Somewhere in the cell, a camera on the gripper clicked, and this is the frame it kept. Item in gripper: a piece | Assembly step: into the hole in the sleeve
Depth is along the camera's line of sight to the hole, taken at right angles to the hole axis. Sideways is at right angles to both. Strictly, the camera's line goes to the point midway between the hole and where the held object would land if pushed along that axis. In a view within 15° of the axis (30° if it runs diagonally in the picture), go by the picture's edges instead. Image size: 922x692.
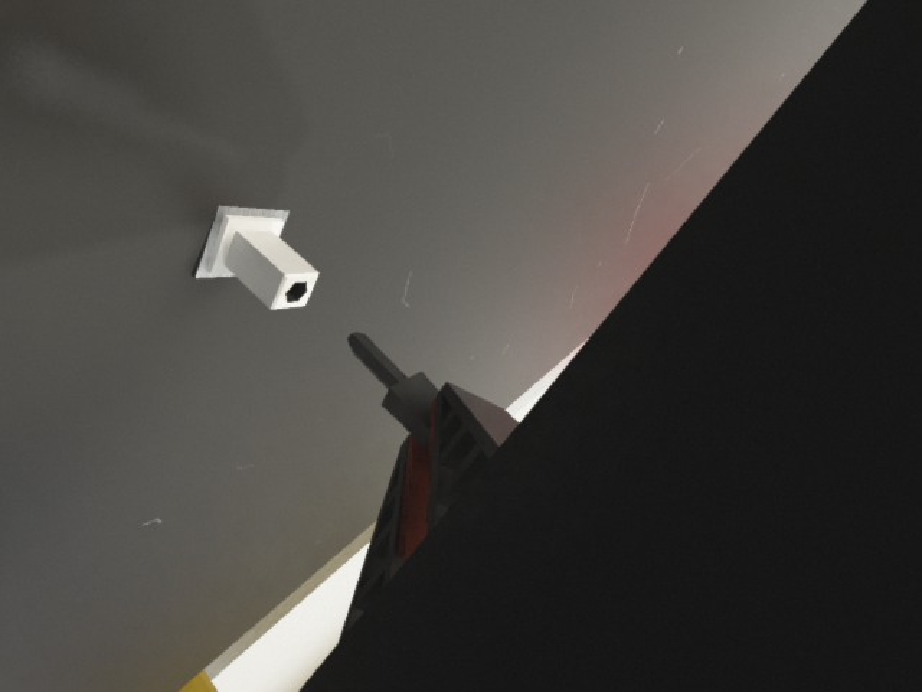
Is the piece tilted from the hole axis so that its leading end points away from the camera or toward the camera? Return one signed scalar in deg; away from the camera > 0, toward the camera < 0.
-2
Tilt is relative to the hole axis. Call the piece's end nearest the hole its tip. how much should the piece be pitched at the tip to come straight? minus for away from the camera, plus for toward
-2°
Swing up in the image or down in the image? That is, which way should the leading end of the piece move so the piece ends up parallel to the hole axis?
down
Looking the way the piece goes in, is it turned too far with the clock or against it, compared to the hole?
Against it
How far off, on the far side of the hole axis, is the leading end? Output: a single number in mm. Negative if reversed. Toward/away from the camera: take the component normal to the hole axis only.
4.2
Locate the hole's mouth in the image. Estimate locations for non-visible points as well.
(296, 292)
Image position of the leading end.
(352, 336)
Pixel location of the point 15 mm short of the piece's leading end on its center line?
(410, 396)
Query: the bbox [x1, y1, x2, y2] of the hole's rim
[286, 282, 306, 301]
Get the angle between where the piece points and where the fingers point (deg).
52°
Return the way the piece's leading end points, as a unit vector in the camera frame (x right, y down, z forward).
[-0.69, -0.66, 0.30]
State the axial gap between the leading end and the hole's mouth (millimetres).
11.4 mm
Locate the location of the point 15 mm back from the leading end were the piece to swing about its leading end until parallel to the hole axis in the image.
(412, 392)
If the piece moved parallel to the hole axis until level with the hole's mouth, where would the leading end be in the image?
(310, 298)
